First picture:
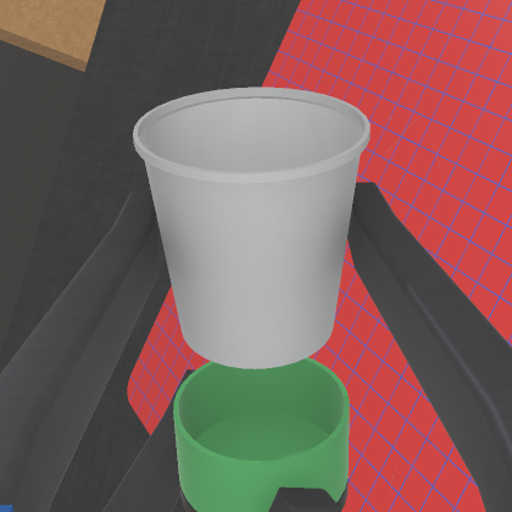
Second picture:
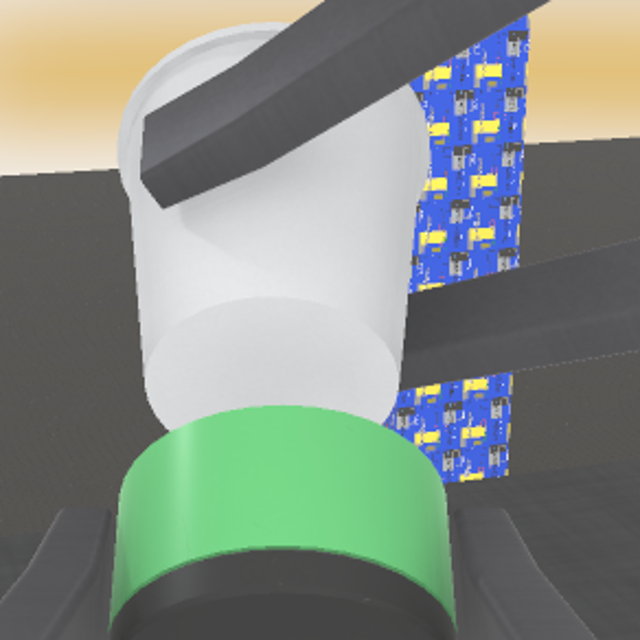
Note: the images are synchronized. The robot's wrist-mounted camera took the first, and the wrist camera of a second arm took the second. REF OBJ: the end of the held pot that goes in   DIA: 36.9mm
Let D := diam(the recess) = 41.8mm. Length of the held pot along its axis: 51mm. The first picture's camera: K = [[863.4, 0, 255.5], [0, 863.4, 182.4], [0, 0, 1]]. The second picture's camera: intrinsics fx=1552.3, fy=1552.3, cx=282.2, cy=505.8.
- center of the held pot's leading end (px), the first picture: [257, 322]
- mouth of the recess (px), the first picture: [261, 401]
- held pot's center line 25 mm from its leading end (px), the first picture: [254, 231]
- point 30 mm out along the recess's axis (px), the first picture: [257, 301]
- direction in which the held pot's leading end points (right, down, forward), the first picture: [0.03, 0.91, 0.42]
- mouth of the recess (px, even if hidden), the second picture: [282, 511]
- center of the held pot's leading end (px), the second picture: [271, 387]
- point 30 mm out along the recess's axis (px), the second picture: [282, 348]
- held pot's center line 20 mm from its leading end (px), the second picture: [272, 289]
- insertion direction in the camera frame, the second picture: [0.00, 0.80, -0.60]
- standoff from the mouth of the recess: 23 mm
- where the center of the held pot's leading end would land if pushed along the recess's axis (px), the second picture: [271, 513]
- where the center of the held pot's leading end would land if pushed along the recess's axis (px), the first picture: [260, 397]

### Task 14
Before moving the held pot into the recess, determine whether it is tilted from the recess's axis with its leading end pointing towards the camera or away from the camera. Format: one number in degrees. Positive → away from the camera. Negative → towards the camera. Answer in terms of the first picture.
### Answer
0

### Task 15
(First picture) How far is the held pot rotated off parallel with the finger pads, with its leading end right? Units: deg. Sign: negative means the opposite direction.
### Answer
0

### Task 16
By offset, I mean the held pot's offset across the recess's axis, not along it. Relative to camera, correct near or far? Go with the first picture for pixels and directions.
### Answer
Near
